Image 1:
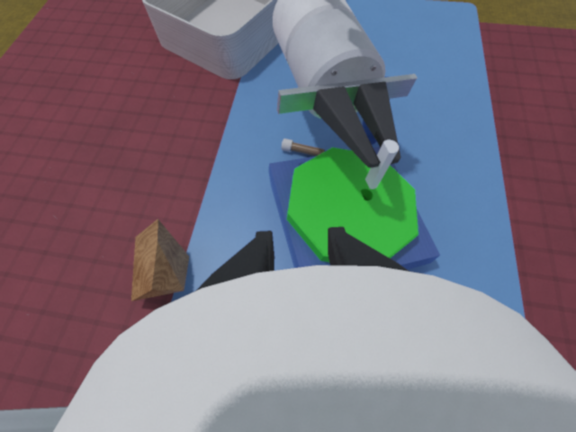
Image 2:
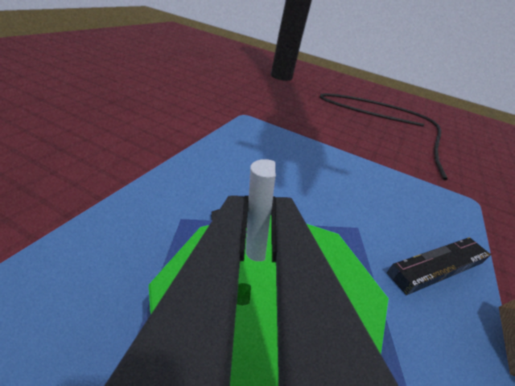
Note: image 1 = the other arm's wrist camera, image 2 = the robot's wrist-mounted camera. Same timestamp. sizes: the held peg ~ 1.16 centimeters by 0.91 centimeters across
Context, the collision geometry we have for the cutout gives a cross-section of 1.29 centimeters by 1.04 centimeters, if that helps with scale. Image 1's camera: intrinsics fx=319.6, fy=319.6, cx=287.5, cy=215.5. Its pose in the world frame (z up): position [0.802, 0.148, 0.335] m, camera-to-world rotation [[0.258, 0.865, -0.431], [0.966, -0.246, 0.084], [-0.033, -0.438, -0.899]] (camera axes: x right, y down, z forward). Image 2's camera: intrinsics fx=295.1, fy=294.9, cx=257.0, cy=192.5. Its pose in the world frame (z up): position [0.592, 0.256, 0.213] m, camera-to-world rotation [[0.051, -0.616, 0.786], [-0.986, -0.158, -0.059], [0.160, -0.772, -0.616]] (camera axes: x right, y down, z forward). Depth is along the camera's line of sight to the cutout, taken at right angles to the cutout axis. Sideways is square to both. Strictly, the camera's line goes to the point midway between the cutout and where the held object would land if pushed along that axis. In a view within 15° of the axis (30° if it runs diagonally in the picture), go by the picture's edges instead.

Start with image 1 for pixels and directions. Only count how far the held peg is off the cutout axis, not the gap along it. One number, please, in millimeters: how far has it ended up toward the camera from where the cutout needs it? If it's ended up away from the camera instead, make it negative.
+8 mm

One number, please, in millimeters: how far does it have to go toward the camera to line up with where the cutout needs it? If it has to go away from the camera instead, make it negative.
-8 mm

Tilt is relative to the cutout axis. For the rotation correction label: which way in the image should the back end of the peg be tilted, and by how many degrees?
Right, 2°

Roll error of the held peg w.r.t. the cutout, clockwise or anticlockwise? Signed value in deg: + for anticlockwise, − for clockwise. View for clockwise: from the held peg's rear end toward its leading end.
1

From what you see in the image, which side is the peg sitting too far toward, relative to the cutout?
The left

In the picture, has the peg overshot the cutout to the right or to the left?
It has overshot to the left.

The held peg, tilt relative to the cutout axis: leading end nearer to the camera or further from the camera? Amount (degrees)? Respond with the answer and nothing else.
2 degrees further

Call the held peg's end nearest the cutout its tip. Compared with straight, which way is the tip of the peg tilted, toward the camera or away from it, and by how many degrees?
Away from the camera, 2°
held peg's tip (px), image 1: (371, 183)
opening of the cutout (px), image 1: (366, 194)
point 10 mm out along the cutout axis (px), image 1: (369, 188)
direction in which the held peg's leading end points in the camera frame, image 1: [-0.06, 0.46, 0.89]
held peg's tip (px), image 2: (258, 251)
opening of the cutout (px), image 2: (242, 293)
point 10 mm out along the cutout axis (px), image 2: (242, 282)
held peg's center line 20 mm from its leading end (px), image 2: (261, 220)
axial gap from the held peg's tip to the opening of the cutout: 28 mm
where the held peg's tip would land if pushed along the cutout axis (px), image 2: (256, 286)
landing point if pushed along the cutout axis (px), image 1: (360, 200)

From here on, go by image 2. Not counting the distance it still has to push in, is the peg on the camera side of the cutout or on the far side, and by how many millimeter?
On the far side, 4 mm.
